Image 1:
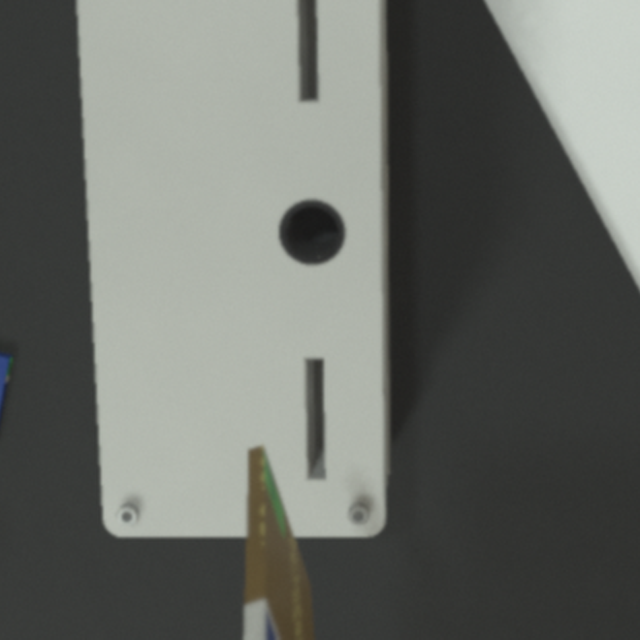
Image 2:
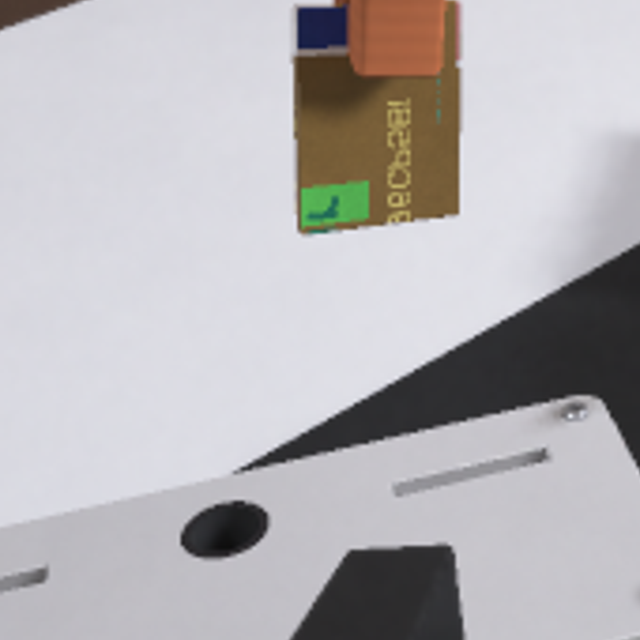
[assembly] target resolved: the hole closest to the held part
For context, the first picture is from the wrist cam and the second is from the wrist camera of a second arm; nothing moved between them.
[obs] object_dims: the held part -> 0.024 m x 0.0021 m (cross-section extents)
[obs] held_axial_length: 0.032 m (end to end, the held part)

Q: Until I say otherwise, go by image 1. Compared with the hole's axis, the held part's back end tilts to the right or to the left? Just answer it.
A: Right
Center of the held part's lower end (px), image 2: [380, 223]
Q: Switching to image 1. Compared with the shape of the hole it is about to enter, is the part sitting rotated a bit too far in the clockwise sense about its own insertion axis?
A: No
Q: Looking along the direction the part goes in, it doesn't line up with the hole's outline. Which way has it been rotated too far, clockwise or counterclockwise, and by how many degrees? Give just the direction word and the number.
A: counterclockwise 14
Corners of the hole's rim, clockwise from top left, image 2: [391, 482], [545, 446], [551, 458], [395, 496]
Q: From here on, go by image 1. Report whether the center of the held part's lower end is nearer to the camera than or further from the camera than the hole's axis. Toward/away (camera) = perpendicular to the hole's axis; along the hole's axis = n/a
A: Nearer
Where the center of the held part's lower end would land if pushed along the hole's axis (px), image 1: [317, 377]
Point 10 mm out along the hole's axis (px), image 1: [310, 444]
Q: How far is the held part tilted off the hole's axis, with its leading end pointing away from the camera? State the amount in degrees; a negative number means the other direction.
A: -5
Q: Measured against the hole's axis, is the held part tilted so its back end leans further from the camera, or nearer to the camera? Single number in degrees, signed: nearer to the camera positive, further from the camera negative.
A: -5
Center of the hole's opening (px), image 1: [315, 419]
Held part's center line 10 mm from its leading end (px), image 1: [282, 574]
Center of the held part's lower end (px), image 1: [280, 518]
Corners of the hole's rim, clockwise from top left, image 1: [305, 358], [323, 358], [325, 479], [308, 479]
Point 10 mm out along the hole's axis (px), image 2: [466, 420]
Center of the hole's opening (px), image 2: [471, 470]
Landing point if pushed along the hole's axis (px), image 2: [416, 482]
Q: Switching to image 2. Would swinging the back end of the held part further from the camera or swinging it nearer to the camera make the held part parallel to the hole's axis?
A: Nearer
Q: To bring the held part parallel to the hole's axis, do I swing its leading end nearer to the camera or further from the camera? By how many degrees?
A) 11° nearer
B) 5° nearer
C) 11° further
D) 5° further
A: C
